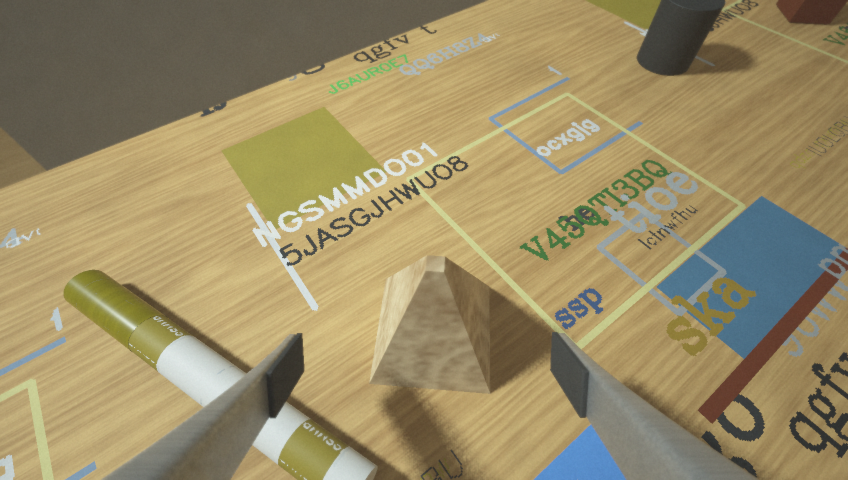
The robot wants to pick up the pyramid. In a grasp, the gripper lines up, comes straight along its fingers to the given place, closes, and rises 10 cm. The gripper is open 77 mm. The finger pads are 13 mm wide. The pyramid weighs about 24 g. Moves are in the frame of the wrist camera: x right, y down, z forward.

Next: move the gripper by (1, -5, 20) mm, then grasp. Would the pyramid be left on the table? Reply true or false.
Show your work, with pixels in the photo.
Open fingertips: (322, 323) and (535, 322)
Their height above the table: 18 mm
Way in: clear.
The fingers overlap it by 15 mm from their tips.
Width at the pads: 33 mm
Once gripped, the pads press on it about 20° from head-on.
Weight: about 24 g
Center of mass: (433, 316)
The pads can hold that.
Answer: false

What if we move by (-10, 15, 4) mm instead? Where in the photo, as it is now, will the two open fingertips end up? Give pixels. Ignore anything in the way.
(276, 395) and (515, 394)

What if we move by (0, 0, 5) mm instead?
(308, 347) and (545, 346)

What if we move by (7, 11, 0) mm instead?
(324, 385) and (571, 385)

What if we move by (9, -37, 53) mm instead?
(358, 234) and (532, 233)
